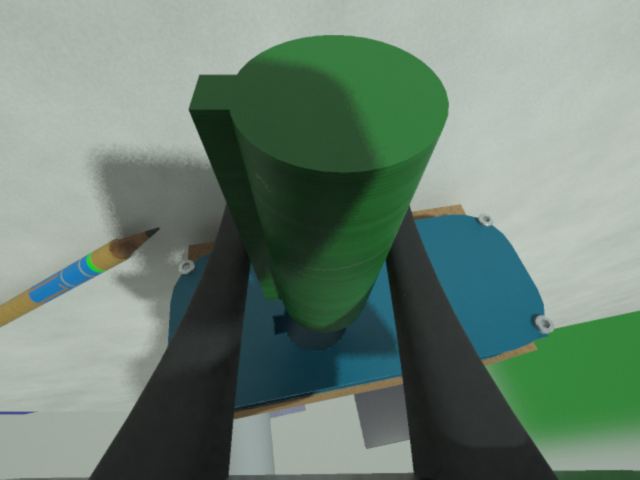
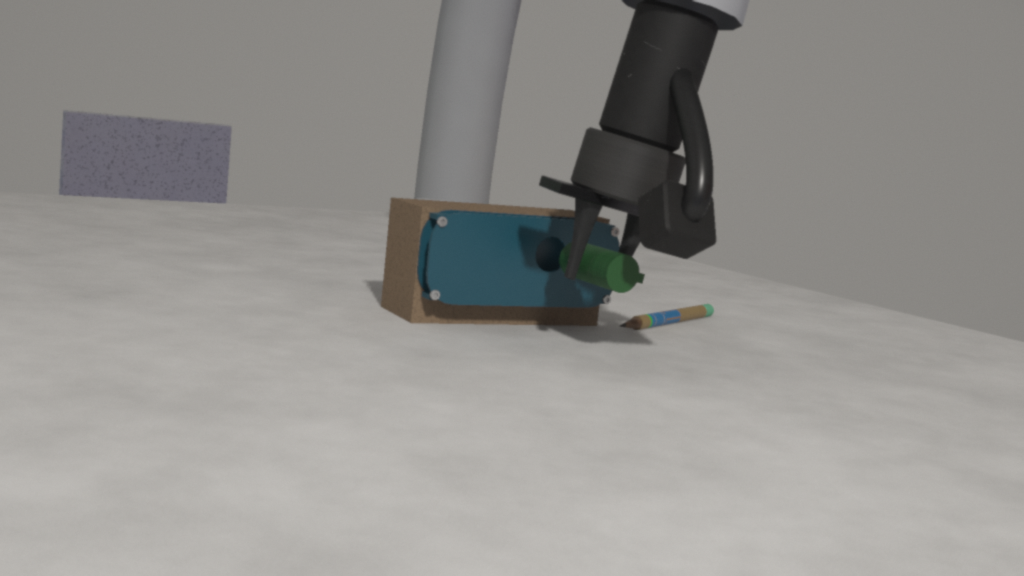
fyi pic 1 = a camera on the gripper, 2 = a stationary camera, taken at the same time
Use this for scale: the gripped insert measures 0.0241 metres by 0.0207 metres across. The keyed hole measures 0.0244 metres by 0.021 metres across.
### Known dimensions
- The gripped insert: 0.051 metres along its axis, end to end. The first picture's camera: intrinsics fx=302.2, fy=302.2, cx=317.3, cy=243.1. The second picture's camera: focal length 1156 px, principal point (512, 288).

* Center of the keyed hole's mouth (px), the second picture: (551, 254)
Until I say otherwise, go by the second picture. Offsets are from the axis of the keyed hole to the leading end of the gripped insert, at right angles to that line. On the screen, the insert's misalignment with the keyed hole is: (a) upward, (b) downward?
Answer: (a) upward
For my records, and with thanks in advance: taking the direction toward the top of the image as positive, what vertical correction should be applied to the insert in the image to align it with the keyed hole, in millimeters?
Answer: -1.8 mm
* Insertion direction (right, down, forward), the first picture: [-0.01, 0.50, 0.87]
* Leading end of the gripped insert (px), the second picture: (575, 258)
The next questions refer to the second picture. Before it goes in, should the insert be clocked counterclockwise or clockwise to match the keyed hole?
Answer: counterclockwise
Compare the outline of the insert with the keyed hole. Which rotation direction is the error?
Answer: Clockwise
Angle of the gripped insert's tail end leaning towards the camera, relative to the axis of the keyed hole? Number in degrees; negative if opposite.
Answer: 0
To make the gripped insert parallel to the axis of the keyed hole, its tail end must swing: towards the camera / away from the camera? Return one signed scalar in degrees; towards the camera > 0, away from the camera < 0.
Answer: 0
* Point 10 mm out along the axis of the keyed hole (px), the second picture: (559, 257)
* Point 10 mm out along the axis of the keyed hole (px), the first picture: (315, 308)
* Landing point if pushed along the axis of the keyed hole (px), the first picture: (321, 323)
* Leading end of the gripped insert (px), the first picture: (324, 289)
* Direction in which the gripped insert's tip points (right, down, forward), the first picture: [-0.01, 0.50, 0.87]
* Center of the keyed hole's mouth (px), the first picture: (315, 317)
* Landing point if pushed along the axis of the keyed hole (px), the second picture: (549, 250)
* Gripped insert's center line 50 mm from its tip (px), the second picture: (622, 273)
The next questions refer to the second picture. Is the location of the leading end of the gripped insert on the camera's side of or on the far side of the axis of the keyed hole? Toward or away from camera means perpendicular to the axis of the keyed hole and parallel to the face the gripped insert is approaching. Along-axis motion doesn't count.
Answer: Camera's side
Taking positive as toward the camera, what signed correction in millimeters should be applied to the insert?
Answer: -2.1 mm
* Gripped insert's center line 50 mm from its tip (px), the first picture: (337, 100)
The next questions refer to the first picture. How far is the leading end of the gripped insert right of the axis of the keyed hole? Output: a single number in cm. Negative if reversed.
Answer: +0.21
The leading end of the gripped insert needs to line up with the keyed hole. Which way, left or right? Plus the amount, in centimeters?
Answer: Left, 0.21 cm
